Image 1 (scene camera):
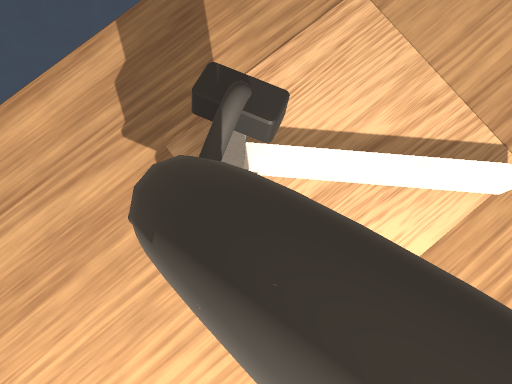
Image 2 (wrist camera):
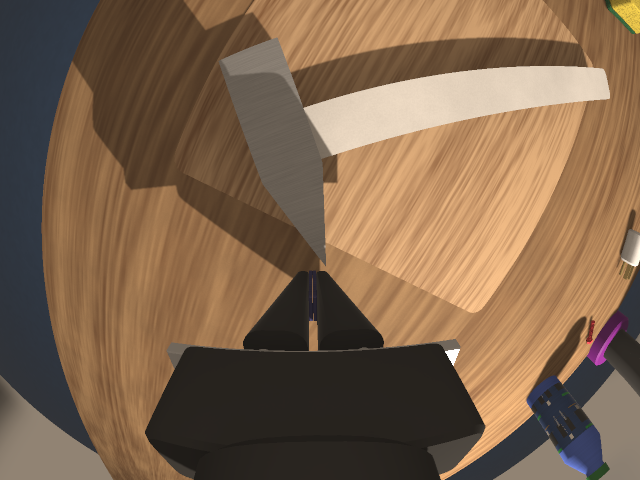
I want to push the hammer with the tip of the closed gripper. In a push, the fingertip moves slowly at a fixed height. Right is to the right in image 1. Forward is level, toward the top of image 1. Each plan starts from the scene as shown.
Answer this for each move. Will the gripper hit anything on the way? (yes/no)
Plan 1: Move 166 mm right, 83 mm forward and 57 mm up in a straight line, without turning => yes
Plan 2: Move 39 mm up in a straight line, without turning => no
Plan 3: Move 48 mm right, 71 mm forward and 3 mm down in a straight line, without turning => yes
